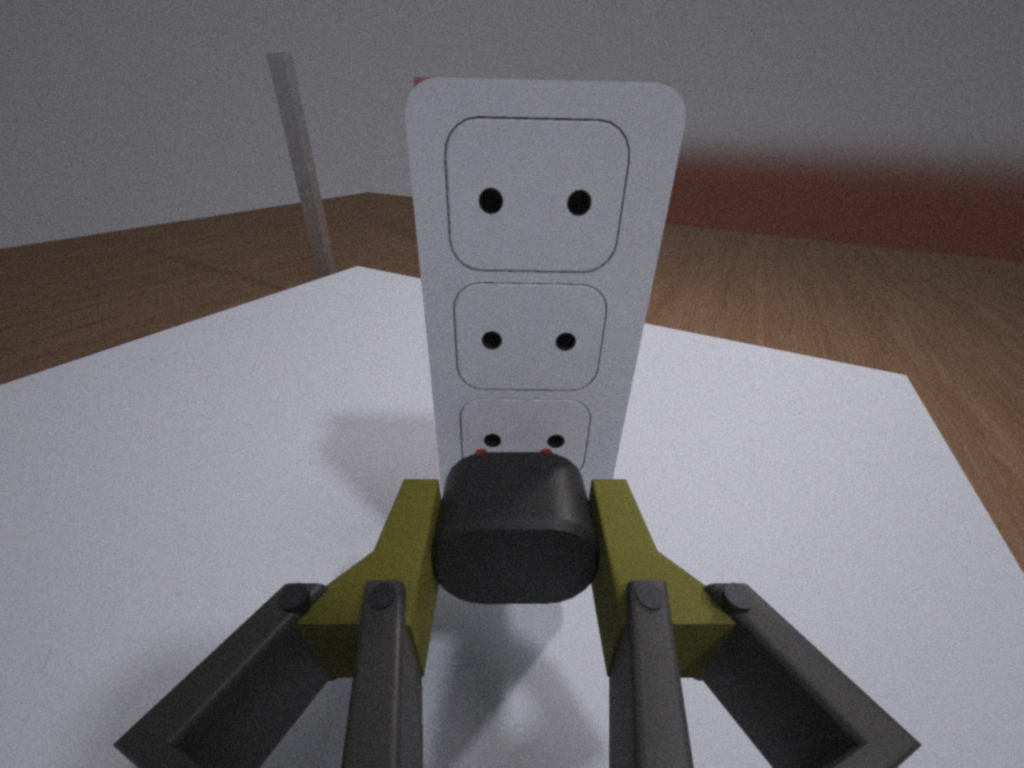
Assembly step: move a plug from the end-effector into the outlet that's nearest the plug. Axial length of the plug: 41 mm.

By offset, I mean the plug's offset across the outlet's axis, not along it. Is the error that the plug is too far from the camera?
Yes
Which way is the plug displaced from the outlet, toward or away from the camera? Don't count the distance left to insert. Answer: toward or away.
away
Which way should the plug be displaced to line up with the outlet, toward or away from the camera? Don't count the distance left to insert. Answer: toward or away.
toward
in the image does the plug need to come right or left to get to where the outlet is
right
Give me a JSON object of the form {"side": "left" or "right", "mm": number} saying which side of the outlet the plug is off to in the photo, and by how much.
{"side": "left", "mm": 3.3}
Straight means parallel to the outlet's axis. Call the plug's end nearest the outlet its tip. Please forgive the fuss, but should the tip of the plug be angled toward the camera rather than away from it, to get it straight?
Yes
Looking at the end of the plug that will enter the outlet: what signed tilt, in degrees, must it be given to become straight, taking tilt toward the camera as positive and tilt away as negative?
5.8°
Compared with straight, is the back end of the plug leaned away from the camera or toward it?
Toward the camera
